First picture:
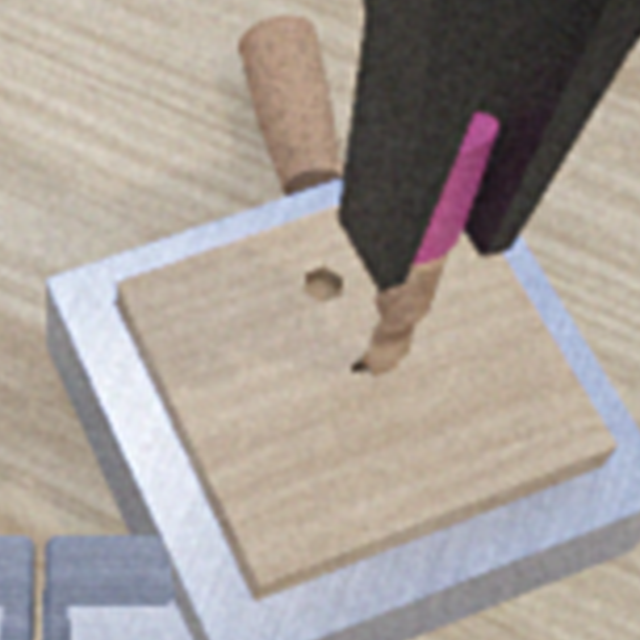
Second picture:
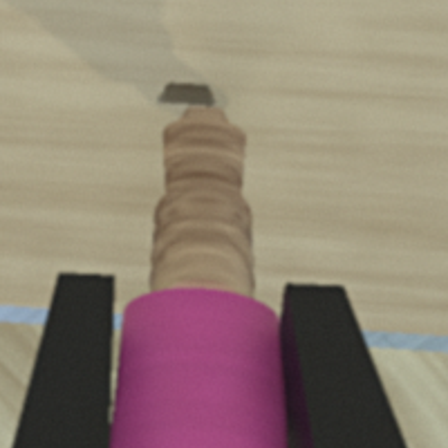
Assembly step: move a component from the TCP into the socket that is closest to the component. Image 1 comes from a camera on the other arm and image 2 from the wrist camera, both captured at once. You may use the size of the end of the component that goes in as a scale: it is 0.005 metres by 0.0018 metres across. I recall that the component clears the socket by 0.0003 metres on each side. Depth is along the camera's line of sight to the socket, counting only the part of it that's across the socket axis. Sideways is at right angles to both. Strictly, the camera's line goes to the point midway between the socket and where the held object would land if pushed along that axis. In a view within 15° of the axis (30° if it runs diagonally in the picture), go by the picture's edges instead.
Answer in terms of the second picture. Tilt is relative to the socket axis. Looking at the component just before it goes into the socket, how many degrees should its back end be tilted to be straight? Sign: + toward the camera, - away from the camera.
-3°

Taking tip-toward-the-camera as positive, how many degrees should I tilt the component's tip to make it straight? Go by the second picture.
3 degrees

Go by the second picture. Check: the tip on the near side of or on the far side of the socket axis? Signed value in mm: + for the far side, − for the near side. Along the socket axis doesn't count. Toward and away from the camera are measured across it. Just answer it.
1.9
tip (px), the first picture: (381, 369)
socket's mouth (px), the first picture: (366, 363)
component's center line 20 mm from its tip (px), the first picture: (401, 305)
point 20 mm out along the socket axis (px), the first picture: (387, 305)
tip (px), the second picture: (204, 114)
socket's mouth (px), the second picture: (187, 95)
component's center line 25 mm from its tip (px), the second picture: (202, 243)
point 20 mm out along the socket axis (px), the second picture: (180, 202)
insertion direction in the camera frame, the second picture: [0.08, -0.52, 0.85]
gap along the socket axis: 0.3 mm
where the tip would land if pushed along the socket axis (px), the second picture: (204, 113)
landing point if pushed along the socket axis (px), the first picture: (381, 369)

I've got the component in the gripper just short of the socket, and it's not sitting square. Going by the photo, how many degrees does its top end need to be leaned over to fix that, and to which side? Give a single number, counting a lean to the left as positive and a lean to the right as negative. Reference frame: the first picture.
-2°

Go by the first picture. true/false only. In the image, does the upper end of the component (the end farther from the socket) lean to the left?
true
